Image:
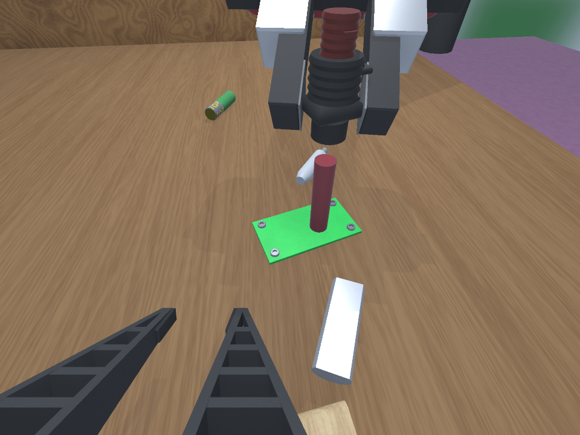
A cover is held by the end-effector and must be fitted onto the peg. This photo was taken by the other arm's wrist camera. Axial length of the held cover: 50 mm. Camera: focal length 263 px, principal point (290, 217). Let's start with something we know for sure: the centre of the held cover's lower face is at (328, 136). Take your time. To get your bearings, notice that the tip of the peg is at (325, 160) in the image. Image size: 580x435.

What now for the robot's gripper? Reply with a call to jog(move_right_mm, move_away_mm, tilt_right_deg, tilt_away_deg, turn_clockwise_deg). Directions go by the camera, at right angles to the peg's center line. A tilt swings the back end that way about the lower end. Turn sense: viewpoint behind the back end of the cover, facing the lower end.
jog(0.0, -0.1, 0, 0, 0)
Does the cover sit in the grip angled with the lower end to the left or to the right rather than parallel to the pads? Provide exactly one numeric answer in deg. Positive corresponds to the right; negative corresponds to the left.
0
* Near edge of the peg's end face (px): (324, 166)
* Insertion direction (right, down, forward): [0.00, 0.69, 0.72]
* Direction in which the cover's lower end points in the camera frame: [0.01, 0.69, 0.72]
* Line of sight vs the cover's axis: 61°
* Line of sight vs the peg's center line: 56°
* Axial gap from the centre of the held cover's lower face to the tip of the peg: 14 mm
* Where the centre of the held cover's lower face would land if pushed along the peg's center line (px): (325, 160)
